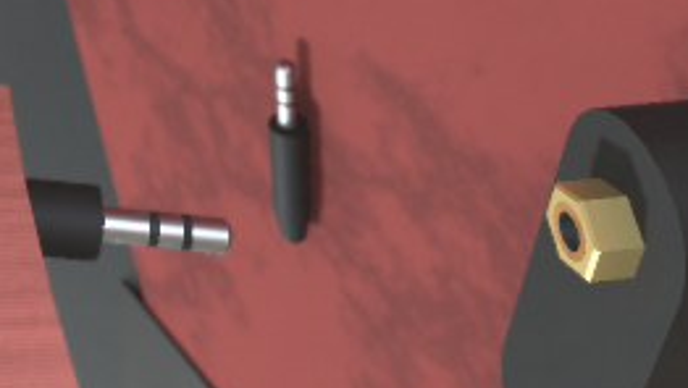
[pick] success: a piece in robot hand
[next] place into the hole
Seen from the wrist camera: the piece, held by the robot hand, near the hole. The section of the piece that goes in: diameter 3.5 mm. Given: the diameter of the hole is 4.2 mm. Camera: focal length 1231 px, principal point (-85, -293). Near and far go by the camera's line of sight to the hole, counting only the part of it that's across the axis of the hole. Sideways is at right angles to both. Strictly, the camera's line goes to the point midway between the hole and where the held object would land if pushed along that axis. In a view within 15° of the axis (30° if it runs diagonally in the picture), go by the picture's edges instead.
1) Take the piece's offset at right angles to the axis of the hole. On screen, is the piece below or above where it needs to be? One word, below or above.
above

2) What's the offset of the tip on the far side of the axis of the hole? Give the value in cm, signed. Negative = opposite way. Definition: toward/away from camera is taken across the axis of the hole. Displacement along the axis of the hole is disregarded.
-0.92

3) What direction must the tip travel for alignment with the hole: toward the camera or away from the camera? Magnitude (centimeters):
0.92 cm away

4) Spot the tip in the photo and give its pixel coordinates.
(228, 236)

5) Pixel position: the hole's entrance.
(569, 231)

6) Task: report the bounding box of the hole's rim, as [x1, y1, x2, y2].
[558, 211, 580, 252]

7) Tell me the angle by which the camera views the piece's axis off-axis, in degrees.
73

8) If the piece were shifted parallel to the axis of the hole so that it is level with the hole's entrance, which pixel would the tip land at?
(602, 200)

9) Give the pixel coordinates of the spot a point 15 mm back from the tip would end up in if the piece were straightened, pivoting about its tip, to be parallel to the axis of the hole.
(86, 250)
